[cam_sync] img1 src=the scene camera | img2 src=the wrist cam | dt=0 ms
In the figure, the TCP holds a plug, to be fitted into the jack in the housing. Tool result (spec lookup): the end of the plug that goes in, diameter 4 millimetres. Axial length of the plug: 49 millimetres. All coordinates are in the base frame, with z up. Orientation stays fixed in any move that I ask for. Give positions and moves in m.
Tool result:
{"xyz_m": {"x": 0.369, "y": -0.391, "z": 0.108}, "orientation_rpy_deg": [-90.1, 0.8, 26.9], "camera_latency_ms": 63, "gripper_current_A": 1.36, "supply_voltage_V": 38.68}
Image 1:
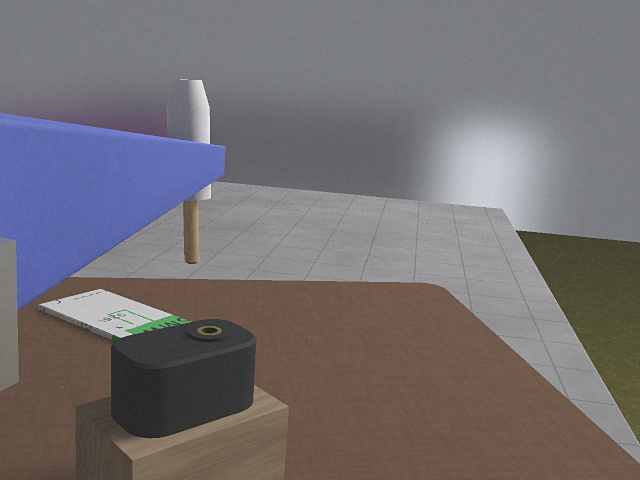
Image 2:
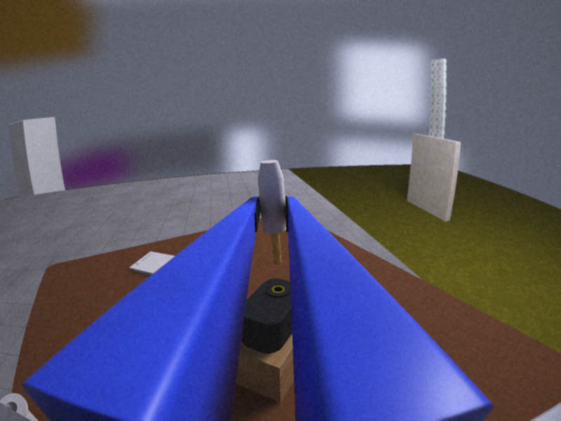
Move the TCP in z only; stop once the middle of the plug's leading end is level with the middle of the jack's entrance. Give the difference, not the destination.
{"x": 0.000, "y": 0.000, "z": -0.024}
